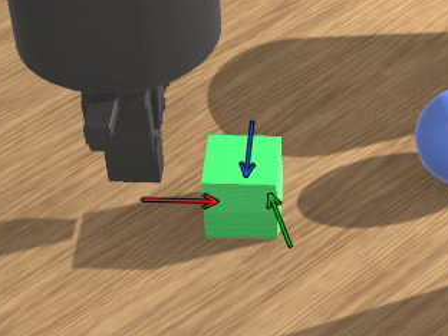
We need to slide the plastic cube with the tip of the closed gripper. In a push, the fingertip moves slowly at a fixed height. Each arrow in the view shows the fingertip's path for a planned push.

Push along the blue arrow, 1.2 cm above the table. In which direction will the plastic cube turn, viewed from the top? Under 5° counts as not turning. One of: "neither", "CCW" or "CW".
neither
